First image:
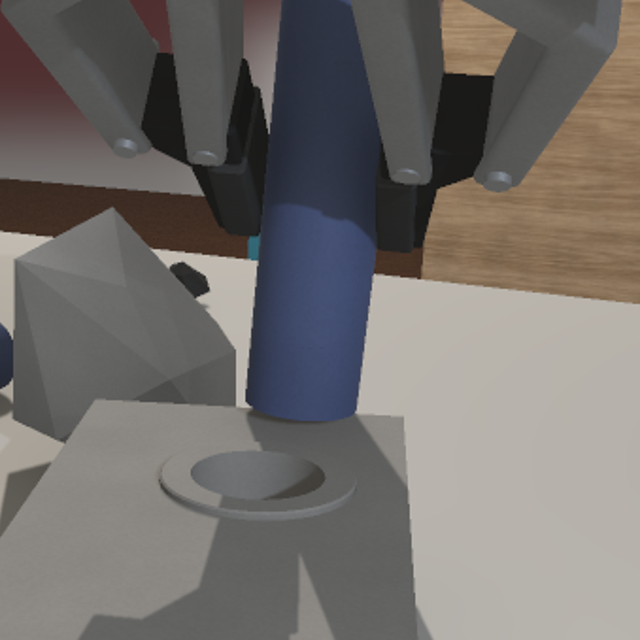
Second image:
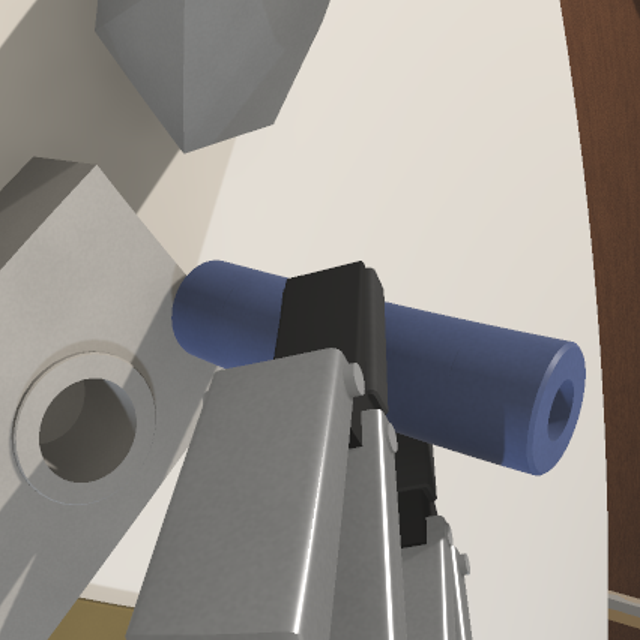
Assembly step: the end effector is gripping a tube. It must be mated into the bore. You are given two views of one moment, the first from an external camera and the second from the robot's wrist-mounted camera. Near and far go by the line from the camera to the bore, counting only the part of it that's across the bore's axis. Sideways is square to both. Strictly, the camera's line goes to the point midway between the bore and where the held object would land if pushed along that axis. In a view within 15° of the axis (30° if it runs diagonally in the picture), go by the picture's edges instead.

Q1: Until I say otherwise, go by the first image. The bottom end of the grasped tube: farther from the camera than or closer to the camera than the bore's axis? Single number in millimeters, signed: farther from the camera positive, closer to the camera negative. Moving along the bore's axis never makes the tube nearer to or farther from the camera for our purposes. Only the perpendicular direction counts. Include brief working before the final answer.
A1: The first image: tip at [300, 403], bore at [257, 473]
The second image: tip at [211, 309], bore at [89, 431]
Let g be the gap along the axis, d the offset away from the first image's camera, and s the offset to the right in the first image
s ≈ 7.9 mm
In the first image it looks 15.5 mm out along the axis: 0.93 g + 0.36 d - 0.01 s = 15.5
In the second image it looks -40.2 mm across the axis (down is positive): -1.0 d + 0.02 s = -40.2
Solving: g = 1.1 mm, d = 40.4 mm
Answer: +40.4
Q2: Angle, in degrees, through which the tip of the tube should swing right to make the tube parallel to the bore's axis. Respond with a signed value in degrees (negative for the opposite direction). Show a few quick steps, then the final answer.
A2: Tip at [300, 403]
50 mm back along its center line: [326, 166]
If it were straight, that would be at [311, 165]
The difference has a component of 14.5 px right
At about 5.05 px/mm, that's 14.5 / 5.05 = 2.9 mm
Its back end leans asin(2.9 / 50) = 3° that way, so its tip points left
Answer: +3
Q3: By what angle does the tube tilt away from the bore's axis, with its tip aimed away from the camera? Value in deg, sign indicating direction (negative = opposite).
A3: -1
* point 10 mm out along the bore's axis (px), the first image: [259, 422]
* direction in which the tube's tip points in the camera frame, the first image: [-0.06, 0.94, 0.33]
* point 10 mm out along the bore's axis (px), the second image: [113, 447]
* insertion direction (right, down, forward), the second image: [-0.76, -0.03, 0.65]
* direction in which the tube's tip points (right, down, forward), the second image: [-0.79, -0.06, 0.61]
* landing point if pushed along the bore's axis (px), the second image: [208, 308]
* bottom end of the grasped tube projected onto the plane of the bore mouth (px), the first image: [300, 406]
